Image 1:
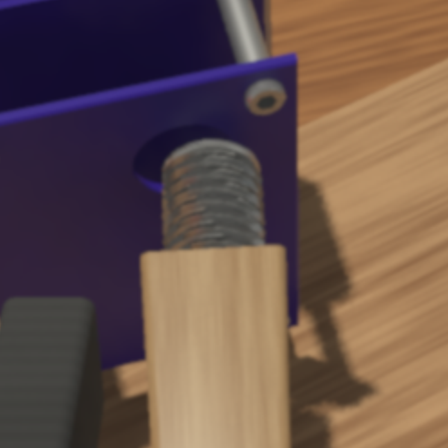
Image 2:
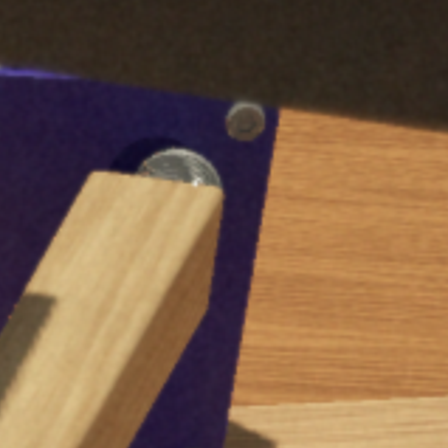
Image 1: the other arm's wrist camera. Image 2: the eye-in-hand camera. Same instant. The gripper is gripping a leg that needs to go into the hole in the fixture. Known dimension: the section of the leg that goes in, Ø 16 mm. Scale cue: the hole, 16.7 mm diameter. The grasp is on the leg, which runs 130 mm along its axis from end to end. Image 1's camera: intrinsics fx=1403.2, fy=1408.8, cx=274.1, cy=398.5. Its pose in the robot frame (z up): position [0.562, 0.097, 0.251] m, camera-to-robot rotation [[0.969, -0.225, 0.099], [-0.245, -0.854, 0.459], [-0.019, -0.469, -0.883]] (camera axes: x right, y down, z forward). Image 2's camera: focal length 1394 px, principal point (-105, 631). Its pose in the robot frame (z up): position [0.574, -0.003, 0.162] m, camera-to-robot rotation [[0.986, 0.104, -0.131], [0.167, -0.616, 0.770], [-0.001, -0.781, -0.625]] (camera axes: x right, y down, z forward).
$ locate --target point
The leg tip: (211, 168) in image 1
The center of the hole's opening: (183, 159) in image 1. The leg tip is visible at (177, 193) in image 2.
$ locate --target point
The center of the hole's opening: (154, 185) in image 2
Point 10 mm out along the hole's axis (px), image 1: (197, 209)
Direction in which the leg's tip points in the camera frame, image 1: [-0.05, -0.88, 0.46]
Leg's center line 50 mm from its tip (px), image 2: (105, 319)
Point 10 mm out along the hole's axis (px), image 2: (153, 207)
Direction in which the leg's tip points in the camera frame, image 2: [0.35, -0.59, 0.73]
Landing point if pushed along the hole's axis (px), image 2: (177, 187)
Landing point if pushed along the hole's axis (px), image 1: (207, 155)
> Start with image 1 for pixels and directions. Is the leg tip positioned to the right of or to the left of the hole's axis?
Right
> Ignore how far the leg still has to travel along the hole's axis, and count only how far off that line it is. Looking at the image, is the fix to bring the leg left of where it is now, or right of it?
The fix is to bring it left.
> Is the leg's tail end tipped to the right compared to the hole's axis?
No
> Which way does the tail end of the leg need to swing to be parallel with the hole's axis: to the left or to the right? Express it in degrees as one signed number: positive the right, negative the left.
11
